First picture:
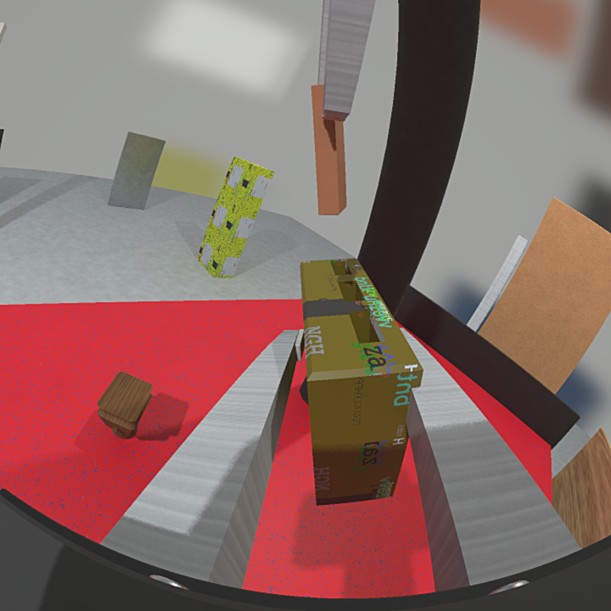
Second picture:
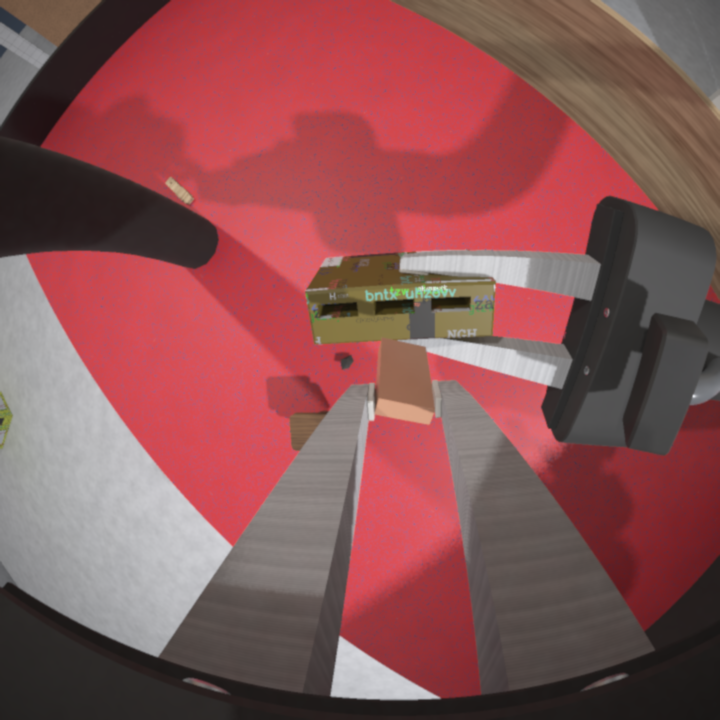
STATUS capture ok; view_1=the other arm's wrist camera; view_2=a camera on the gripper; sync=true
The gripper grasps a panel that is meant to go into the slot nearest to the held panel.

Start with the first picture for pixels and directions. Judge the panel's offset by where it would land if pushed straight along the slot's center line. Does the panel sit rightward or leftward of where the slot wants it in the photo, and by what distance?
Leftward, 5.5 mm

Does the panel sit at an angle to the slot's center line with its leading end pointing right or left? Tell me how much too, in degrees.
0°

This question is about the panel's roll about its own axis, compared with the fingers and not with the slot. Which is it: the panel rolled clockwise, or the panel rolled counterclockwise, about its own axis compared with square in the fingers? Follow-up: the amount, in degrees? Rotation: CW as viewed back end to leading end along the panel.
clockwise, 17°

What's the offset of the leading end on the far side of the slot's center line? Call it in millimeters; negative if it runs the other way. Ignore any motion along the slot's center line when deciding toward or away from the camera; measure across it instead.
-3.4

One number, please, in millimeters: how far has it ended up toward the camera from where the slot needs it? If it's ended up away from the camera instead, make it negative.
+3.4 mm

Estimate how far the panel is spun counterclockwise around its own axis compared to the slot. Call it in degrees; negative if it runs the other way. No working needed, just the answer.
-17
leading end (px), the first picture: (333, 210)
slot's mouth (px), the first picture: (350, 290)
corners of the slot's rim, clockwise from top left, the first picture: (337, 281), (355, 280), (365, 300), (344, 301)
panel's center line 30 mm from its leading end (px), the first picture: (329, 123)
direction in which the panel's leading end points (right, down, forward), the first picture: [0.06, 0.90, 0.43]
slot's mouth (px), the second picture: (394, 307)
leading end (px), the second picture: (401, 348)
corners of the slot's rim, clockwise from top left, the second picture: (373, 300), (414, 298), (414, 313), (374, 315)
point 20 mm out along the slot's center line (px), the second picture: (394, 324)
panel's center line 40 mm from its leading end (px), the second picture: (404, 408)
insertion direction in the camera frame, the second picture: [0.08, -0.51, 0.86]
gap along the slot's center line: 31.2 mm
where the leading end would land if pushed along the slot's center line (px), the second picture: (400, 318)
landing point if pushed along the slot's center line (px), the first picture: (336, 294)

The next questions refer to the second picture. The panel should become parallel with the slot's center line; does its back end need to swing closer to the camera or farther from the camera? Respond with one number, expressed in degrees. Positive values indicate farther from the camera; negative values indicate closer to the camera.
0
